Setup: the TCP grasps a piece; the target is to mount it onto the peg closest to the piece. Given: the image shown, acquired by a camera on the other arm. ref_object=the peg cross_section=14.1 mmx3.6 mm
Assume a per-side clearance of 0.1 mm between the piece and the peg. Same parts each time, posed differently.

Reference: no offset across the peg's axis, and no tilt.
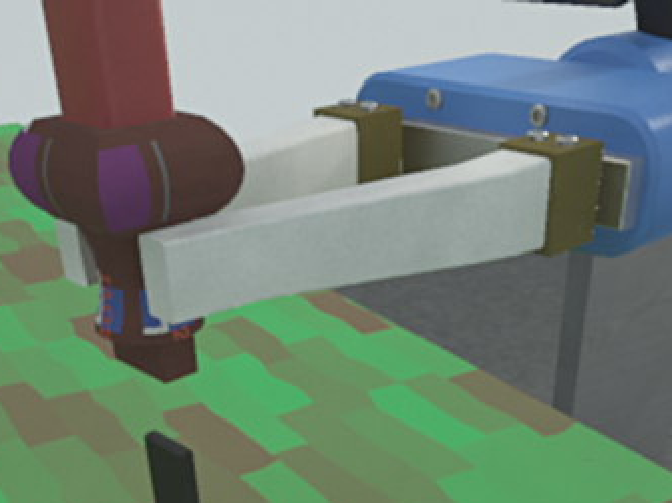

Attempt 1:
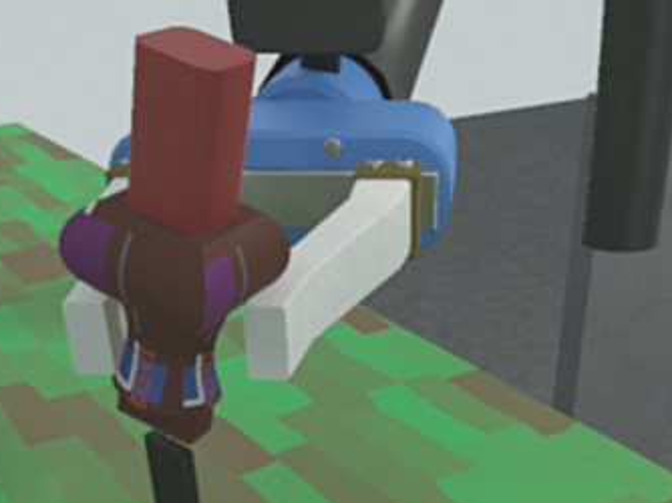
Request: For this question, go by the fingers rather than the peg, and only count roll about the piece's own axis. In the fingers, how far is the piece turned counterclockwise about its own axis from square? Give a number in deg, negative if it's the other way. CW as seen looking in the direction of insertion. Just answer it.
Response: -20

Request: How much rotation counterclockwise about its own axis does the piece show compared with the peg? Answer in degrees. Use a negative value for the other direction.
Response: +20

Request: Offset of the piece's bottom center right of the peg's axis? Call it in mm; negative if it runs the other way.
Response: 0

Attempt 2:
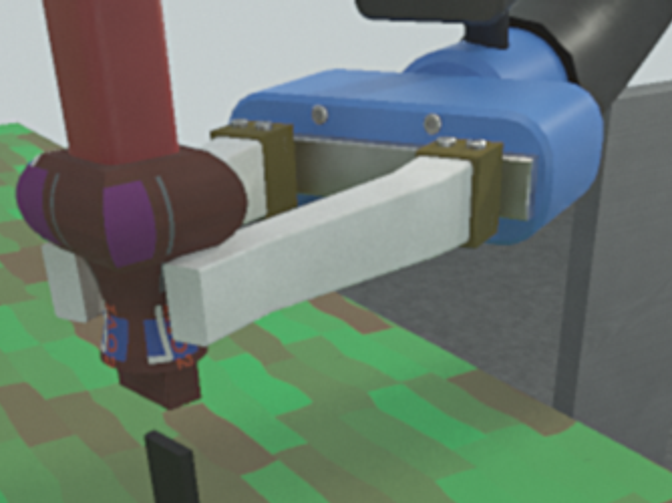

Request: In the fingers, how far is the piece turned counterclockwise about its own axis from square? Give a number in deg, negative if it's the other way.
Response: -19

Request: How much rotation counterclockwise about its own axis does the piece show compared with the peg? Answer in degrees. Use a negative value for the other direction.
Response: 0

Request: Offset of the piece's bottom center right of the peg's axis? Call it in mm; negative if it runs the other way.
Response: 0

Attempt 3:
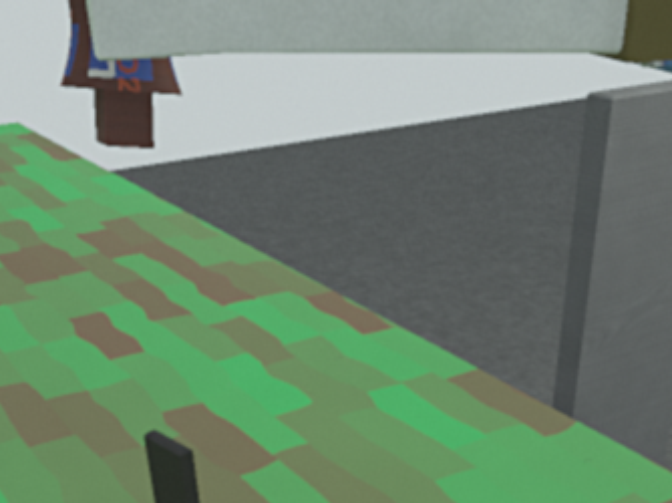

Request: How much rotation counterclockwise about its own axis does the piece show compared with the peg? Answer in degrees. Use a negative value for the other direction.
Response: -25

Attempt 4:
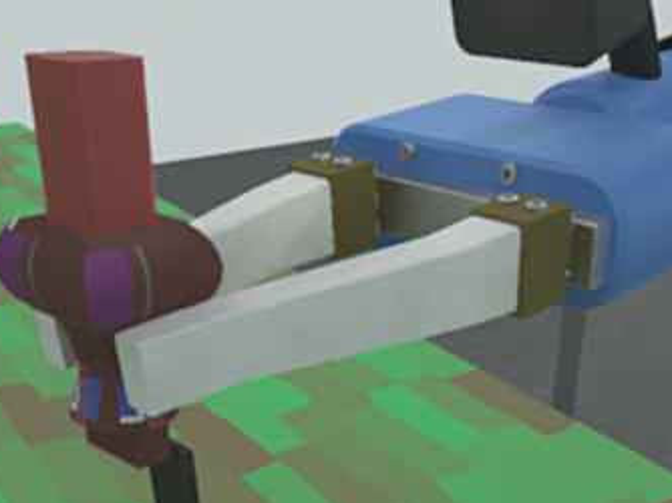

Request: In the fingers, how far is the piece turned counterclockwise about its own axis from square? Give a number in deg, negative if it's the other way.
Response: +3

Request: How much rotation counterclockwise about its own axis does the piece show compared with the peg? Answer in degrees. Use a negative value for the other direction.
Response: +3

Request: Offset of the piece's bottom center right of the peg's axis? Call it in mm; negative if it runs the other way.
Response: -9

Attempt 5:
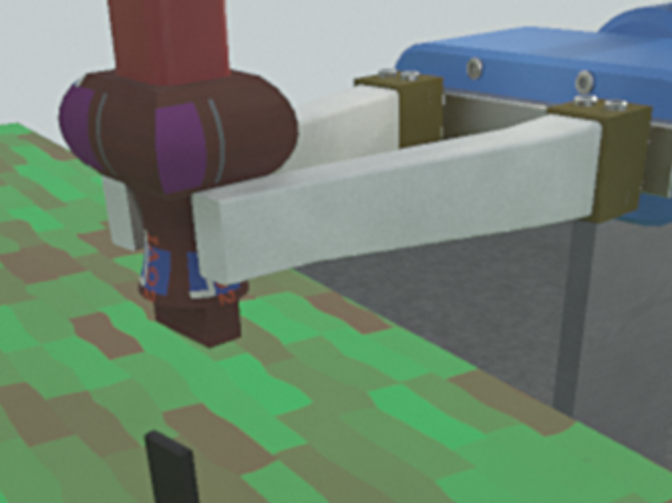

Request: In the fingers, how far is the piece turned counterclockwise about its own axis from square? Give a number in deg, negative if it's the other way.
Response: 0

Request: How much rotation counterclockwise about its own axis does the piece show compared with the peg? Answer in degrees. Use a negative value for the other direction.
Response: 0

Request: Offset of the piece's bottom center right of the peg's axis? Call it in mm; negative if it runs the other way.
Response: +10

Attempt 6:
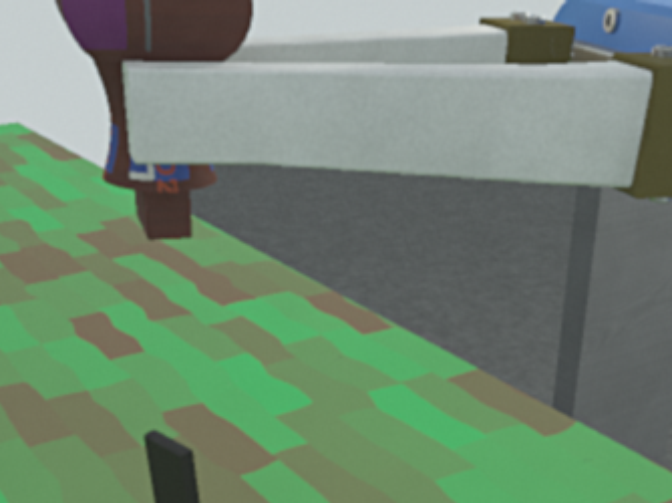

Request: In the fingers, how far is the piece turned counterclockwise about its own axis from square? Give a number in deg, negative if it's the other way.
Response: -1

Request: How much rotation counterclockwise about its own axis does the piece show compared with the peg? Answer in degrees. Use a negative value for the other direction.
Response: -27

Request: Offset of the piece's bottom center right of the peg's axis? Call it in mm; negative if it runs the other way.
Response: +6

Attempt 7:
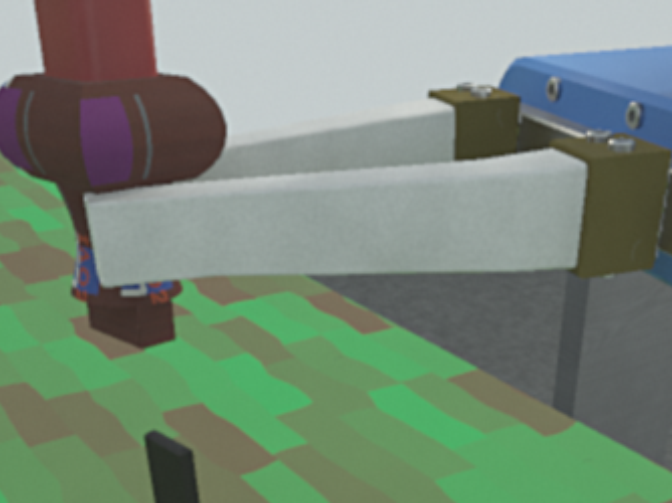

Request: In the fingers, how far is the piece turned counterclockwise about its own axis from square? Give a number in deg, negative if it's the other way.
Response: +26

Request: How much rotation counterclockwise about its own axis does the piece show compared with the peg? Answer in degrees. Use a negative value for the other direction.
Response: +2

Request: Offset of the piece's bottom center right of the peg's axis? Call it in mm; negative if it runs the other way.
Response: -4
